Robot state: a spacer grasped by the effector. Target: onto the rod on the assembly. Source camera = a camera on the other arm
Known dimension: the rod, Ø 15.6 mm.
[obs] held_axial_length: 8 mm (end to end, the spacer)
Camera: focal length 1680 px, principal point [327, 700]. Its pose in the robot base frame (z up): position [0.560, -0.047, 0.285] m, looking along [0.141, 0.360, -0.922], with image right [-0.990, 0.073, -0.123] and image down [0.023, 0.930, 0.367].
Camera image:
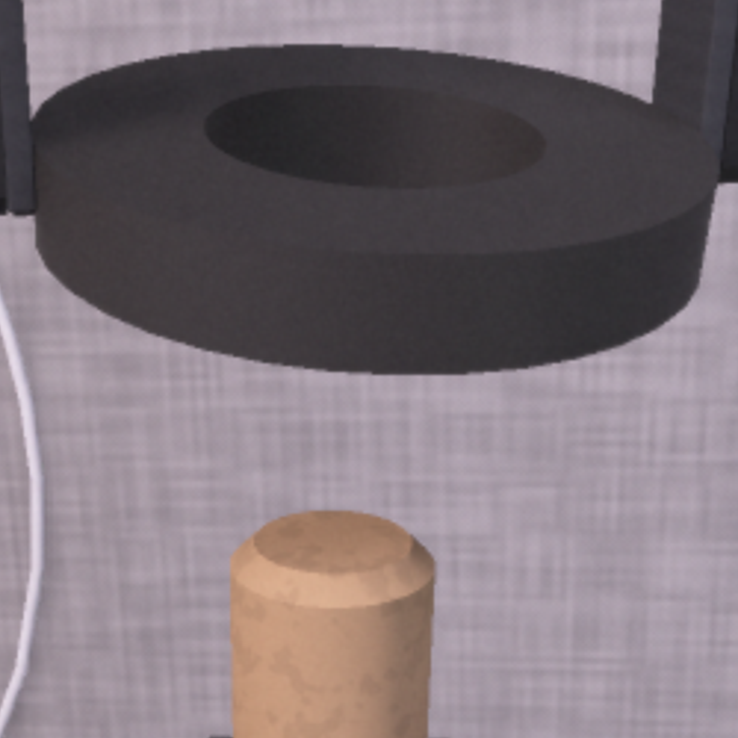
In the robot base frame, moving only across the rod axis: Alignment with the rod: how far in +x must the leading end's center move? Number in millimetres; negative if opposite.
1.6
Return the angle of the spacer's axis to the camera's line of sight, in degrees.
70 degrees
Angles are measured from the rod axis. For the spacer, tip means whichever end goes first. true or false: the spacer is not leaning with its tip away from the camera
false
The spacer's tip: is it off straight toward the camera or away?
Away, by 6°.
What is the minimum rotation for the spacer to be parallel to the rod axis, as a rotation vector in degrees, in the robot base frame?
[6, 0, 3]
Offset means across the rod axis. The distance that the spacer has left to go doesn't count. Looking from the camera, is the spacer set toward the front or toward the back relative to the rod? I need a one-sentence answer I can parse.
It is set toward the back.
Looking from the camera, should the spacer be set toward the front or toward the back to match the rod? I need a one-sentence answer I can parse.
It should be set toward the front.
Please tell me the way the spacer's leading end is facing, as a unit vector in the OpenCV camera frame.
[-0.05, 0.82, 0.57]
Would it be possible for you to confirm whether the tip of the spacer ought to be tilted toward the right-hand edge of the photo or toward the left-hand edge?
It ought to be tilted toward the right-hand edge.
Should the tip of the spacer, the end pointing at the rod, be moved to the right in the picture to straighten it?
Yes
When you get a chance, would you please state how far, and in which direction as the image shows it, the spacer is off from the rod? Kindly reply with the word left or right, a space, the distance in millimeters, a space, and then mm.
right 2.2 mm
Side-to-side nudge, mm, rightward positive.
-2.2 mm
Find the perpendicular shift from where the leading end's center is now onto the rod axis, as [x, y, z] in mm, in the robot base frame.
[1.6, 0.6, 5.9]
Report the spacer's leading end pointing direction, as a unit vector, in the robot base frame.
[0.15, 0.96, -0.22]
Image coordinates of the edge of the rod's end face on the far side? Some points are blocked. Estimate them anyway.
[334, 510]
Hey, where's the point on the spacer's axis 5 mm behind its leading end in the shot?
[372, 171]
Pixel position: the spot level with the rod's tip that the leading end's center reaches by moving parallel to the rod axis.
[361, 511]
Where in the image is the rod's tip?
[332, 540]
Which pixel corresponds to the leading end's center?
[368, 240]
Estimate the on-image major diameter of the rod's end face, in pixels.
158 px
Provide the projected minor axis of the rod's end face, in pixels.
64 px
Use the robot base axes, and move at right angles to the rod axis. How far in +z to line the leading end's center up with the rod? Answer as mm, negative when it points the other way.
5.9
